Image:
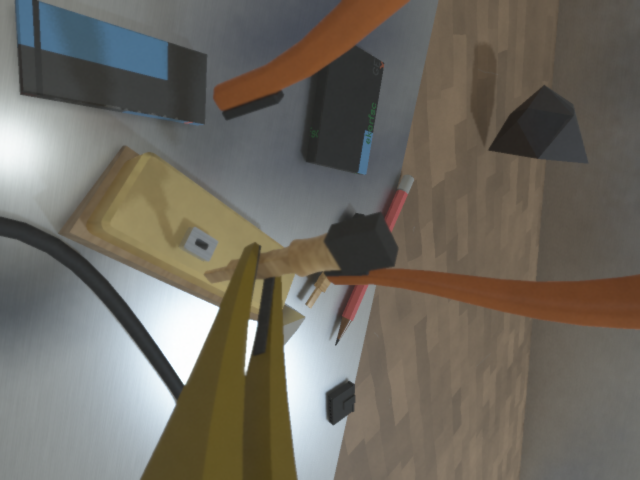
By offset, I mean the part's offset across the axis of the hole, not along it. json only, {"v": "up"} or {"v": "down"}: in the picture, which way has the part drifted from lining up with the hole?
{"v": "down"}
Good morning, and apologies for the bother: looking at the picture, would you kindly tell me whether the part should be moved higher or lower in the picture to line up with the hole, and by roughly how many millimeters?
Higher, by 12.5 mm
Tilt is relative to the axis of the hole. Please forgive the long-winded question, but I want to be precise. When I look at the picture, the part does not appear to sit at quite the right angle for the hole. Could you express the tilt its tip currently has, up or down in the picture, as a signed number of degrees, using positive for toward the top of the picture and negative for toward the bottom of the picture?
-10.8°
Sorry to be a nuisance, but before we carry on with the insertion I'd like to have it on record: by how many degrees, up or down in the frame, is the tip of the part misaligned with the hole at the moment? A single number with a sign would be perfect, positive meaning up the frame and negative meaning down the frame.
-10.8°
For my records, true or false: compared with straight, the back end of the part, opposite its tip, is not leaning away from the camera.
False
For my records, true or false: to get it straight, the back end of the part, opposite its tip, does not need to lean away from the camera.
True
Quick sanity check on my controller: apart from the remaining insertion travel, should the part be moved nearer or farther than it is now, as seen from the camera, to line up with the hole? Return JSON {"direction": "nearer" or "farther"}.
{"direction": "farther"}
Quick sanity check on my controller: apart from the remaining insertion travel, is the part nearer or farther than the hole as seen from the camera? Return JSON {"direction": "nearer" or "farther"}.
{"direction": "nearer"}
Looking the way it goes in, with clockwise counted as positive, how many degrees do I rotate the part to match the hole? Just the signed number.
-20.8
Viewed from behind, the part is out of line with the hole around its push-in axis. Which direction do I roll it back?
Counterclockwise
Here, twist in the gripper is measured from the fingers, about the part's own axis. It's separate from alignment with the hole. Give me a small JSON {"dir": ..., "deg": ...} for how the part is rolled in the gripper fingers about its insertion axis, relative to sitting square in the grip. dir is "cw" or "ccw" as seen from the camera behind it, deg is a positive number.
{"dir": "cw", "deg": 13.6}
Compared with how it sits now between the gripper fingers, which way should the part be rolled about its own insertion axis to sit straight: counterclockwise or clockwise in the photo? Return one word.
counterclockwise
